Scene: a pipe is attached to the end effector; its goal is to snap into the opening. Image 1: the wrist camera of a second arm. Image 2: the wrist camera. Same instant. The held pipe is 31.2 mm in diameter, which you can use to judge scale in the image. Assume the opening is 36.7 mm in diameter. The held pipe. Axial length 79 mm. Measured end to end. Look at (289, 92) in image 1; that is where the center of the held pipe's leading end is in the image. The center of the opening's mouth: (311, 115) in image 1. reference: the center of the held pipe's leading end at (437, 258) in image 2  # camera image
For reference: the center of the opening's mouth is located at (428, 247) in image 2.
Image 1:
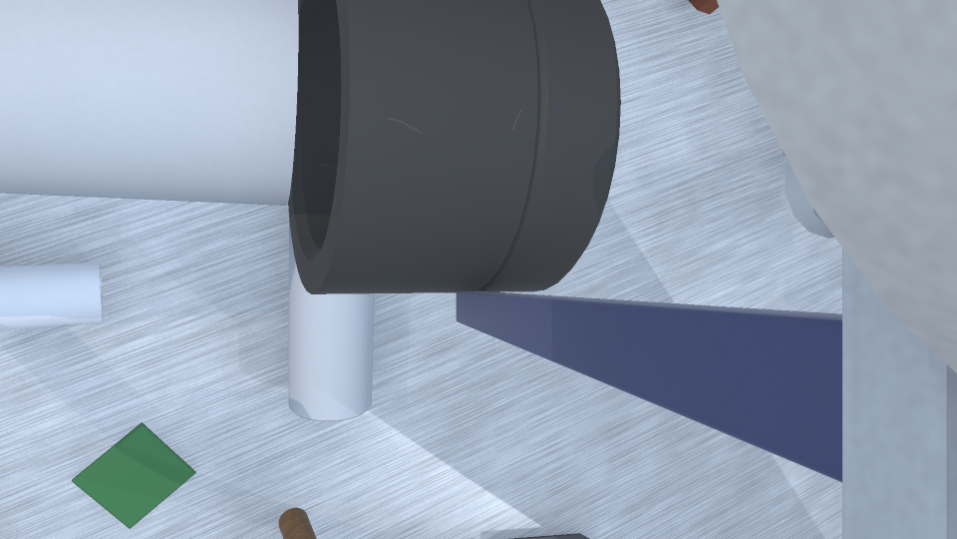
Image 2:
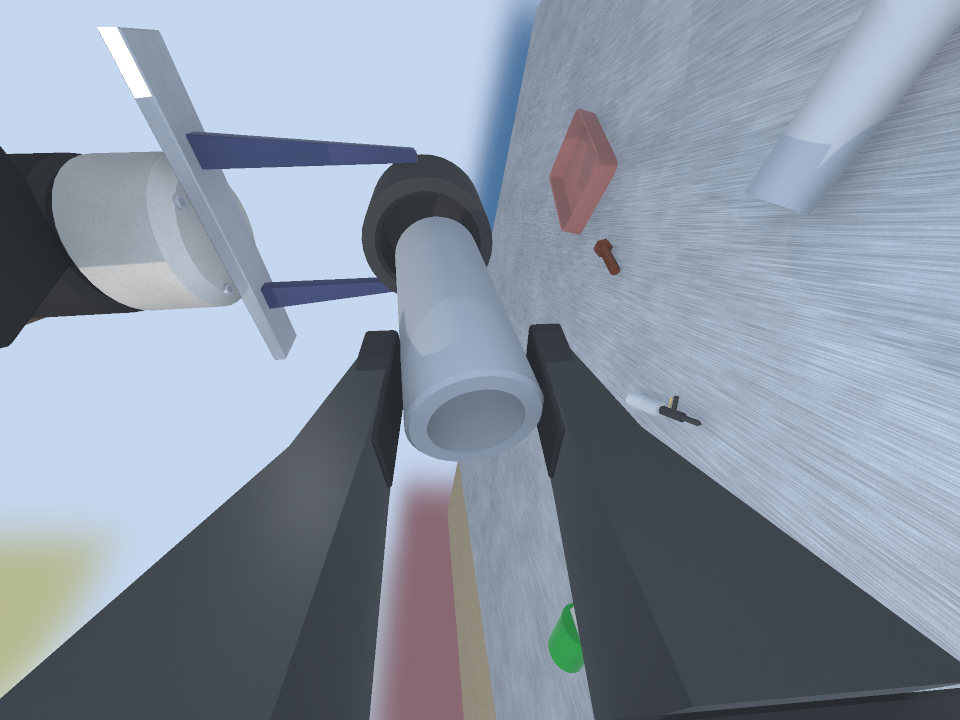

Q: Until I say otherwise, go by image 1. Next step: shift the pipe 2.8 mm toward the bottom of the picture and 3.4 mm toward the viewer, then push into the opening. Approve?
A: Not yet. Tilt the pipe's tail end 5 deg toward the viewer, pivoting on its tip. Then make that move, and slide it straight in.
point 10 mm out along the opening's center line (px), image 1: (234, 110)
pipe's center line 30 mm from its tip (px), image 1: (47, 72)
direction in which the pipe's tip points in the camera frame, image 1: [0.96, 0.02, 0.29]
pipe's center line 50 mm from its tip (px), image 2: (457, 340)
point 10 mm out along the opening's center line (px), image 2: (429, 258)
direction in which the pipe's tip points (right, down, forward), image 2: [-0.20, -0.67, 0.72]
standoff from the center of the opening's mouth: 2.6 mm
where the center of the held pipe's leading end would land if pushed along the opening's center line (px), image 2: (437, 255)
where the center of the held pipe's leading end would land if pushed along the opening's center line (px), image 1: (308, 94)

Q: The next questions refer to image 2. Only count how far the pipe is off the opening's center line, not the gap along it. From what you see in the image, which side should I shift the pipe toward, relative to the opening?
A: The left
